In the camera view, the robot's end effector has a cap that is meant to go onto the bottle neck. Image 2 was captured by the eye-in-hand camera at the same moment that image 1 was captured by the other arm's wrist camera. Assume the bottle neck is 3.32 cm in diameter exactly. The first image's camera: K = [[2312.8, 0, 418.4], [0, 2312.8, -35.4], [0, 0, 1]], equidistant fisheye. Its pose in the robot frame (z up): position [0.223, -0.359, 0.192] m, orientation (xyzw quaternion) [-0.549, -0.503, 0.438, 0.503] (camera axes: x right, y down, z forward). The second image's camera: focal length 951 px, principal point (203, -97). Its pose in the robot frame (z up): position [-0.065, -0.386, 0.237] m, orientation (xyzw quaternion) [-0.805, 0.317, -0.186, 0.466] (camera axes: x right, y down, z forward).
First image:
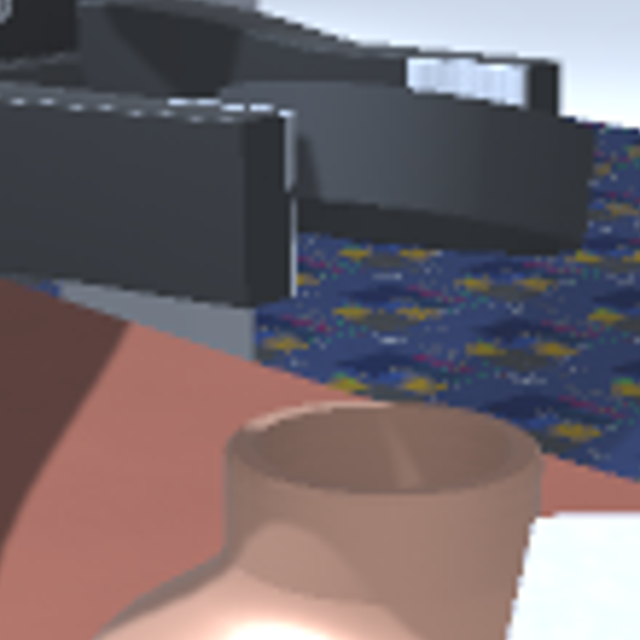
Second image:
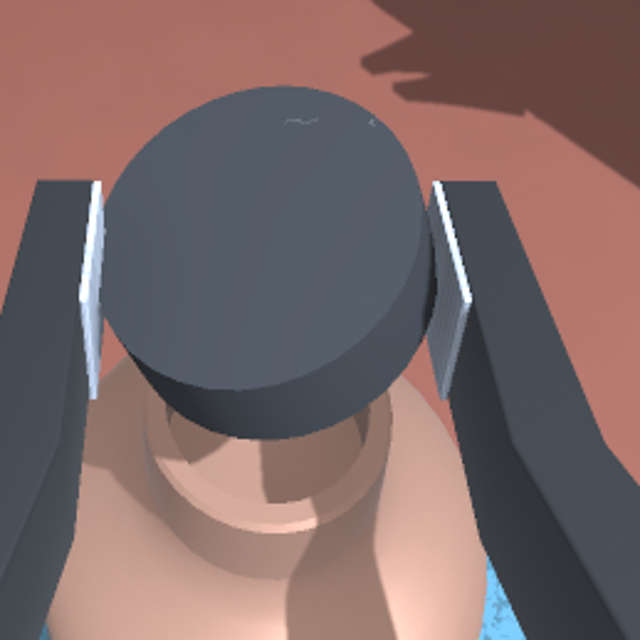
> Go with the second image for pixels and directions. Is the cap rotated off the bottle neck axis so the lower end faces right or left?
Right

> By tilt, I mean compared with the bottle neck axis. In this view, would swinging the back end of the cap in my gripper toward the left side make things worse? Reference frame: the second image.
Yes

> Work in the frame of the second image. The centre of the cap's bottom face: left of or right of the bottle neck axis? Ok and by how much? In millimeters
0 mm

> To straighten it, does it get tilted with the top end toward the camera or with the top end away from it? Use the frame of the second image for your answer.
Top away

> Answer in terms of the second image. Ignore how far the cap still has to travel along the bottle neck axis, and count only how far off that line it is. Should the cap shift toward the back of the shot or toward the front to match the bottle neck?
Toward the front

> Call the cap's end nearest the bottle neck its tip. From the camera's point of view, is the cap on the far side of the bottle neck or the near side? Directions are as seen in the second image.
The far side
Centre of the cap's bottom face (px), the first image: (393, 228)
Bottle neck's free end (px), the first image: (384, 444)
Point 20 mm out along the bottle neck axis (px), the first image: (388, 259)
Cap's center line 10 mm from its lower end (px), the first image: (405, 132)
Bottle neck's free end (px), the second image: (267, 397)
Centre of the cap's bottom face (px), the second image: (276, 272)
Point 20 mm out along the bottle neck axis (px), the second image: (273, 297)
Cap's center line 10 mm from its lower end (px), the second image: (254, 225)
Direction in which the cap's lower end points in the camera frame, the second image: [0.30, 0.77, 0.57]
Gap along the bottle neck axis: 23 mm
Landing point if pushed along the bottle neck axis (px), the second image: (269, 391)
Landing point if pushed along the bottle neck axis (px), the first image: (388, 447)
